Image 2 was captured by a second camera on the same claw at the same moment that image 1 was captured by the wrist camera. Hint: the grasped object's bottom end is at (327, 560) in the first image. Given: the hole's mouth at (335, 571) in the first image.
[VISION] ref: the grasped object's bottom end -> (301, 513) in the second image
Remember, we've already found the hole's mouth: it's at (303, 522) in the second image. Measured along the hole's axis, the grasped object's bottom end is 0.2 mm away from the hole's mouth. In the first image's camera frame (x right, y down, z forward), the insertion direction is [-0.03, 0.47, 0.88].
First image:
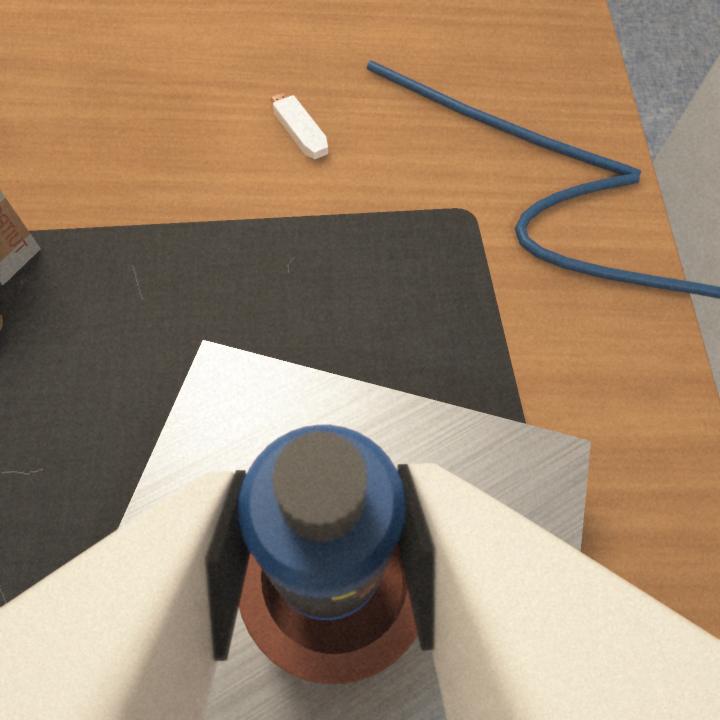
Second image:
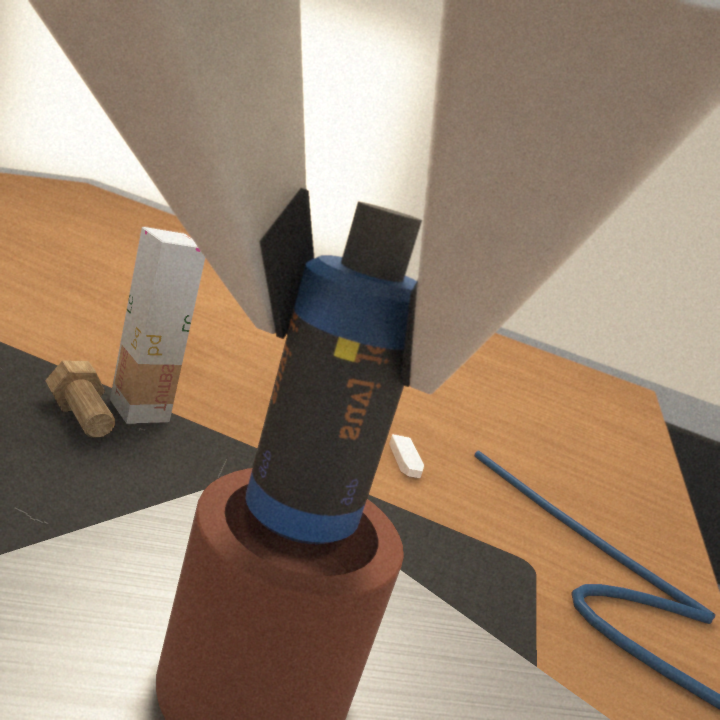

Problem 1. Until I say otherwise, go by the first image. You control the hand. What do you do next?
It's lined up and straight, so slide it straight in.
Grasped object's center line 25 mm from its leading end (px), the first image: (325, 539)
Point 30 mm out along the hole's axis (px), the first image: (335, 547)
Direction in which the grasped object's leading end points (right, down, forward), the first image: [-0.03, 0.47, 0.88]
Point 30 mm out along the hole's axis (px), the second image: (341, 396)
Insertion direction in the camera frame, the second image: [-0.28, 0.92, 0.28]
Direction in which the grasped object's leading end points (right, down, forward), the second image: [-0.27, 0.92, 0.28]
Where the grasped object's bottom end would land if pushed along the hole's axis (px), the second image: (300, 514)
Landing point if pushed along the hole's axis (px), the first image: (327, 560)
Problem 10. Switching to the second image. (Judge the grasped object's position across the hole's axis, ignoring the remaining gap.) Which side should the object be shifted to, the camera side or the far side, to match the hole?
The camera side, 3 mm.
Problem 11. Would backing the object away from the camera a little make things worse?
Yes
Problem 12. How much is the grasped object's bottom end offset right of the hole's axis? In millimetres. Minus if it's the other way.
-1
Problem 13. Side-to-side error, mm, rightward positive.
-1 mm
